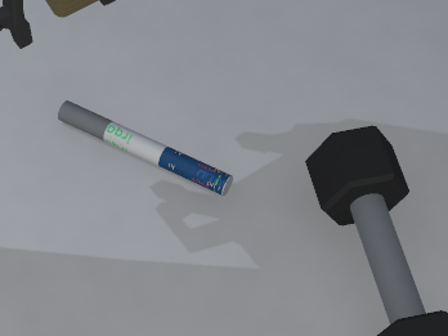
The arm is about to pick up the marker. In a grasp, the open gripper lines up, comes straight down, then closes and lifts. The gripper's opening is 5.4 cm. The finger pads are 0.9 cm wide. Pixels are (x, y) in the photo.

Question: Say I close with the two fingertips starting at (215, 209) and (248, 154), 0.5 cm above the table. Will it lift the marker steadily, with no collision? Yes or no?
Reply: Yes
